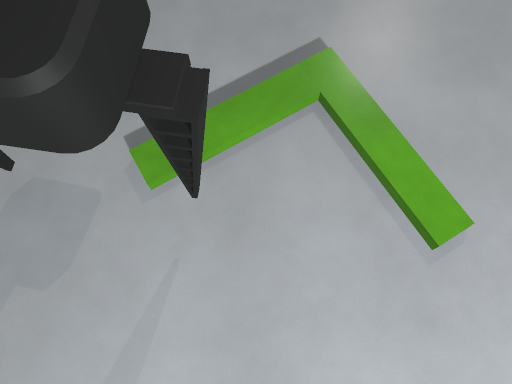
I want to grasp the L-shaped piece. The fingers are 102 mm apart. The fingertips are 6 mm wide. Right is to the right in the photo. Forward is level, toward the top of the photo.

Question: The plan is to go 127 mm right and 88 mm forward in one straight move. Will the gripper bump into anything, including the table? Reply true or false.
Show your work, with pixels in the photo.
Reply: Path of the gripper's tip: (101, 179) to (325, 47)
Height above the table: 34 mm to 34 mm
Nothing is in the way.
Answer: false
